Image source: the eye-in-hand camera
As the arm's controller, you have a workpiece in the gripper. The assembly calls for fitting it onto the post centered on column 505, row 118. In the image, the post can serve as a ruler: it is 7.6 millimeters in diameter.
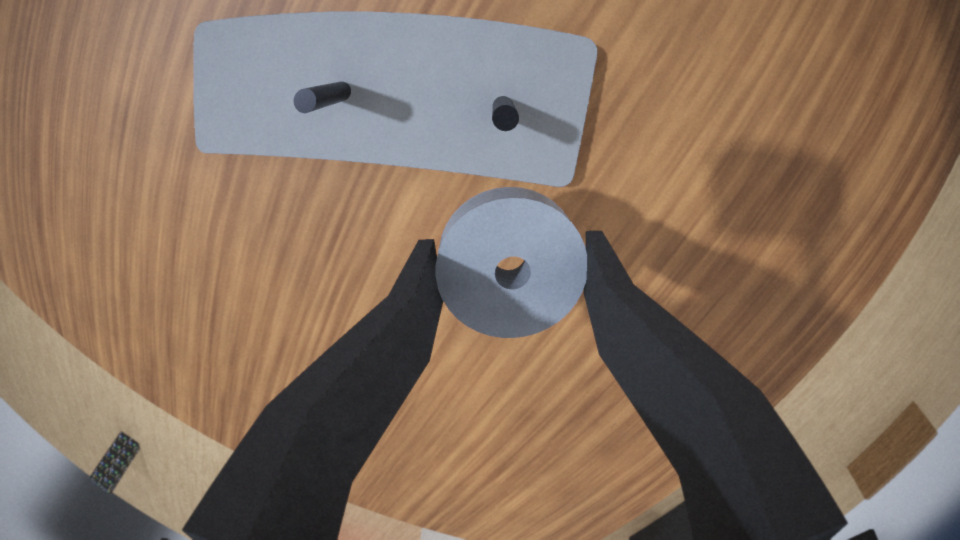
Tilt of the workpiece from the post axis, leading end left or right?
left
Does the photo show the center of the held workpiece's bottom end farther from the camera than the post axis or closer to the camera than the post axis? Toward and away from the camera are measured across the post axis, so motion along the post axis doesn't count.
farther
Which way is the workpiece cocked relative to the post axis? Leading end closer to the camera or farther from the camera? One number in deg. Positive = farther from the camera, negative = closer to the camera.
4
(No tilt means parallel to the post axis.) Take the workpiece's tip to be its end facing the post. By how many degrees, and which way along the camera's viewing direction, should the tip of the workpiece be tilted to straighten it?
4° toward the camera
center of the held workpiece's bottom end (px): x=508, y=254
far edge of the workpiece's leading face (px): x=514, y=314
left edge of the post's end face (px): x=492, y=119
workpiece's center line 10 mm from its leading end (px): x=511, y=267
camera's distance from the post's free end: 11.9 cm
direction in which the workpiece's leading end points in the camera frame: [-0.02, -0.40, 0.91]
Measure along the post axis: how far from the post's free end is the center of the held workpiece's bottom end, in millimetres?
Can't tell exactly when looking along the axis: about 0 to 10 mm. A look from the side would settle it.
